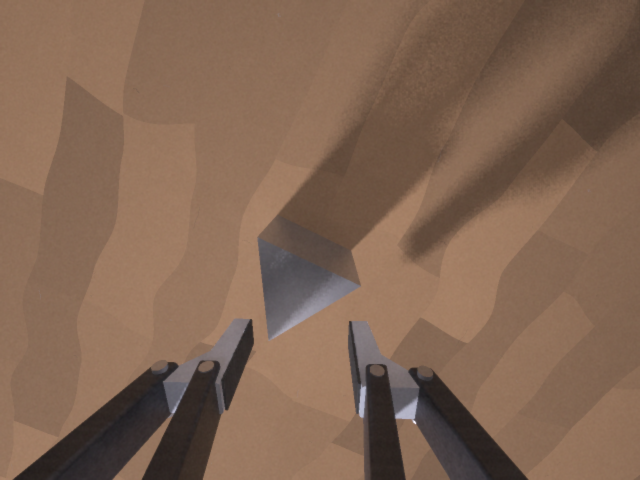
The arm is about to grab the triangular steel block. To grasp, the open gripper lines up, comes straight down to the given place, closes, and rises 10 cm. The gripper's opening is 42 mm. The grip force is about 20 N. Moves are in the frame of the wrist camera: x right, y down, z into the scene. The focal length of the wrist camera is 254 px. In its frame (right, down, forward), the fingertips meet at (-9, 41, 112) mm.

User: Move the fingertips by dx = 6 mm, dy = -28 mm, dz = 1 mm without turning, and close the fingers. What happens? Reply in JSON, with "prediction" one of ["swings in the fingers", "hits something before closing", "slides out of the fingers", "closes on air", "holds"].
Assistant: {"prediction": "holds"}

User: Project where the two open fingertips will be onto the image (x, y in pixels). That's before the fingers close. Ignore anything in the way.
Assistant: (266, 267) and (360, 269)

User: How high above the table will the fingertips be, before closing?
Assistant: 16 mm
